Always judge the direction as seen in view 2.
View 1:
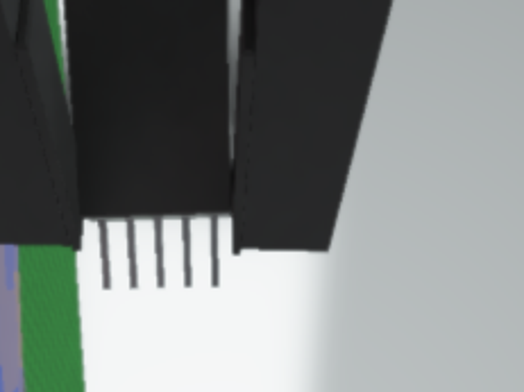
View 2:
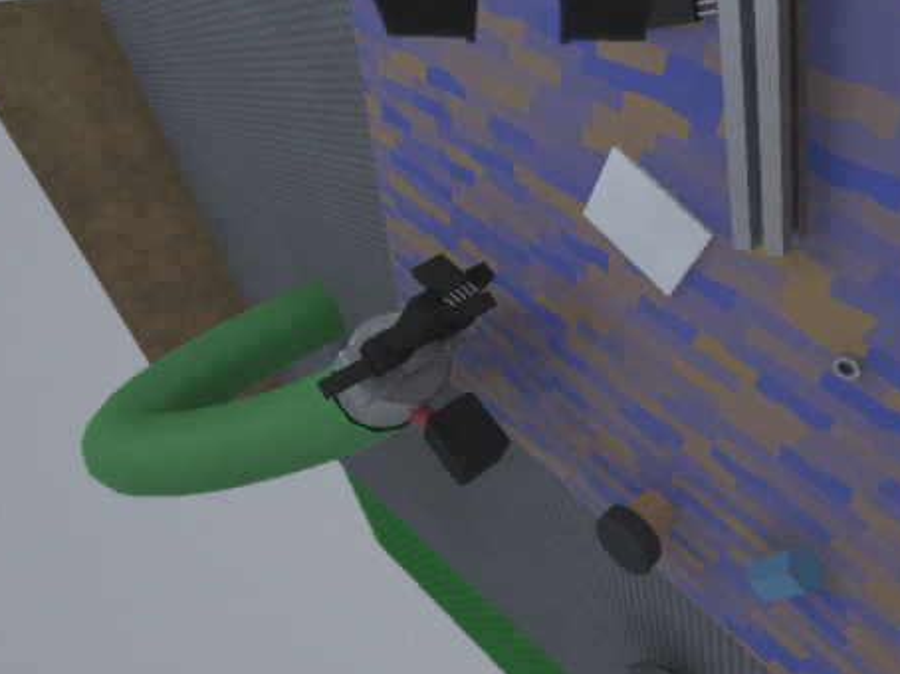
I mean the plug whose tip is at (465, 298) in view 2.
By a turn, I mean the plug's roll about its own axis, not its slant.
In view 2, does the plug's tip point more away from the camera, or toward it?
toward
